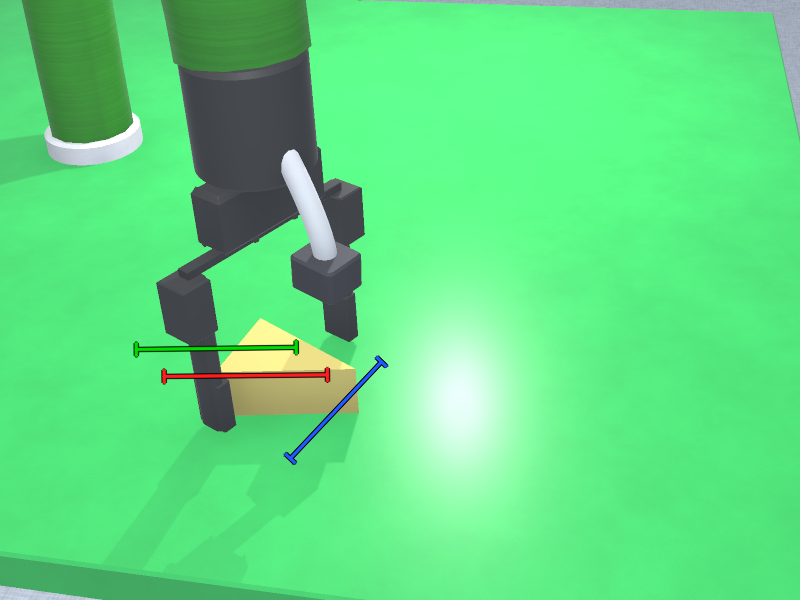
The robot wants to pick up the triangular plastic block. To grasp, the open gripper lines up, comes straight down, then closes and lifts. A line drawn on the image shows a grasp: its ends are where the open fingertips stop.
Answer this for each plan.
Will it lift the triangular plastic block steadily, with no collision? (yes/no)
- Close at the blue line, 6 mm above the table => yes
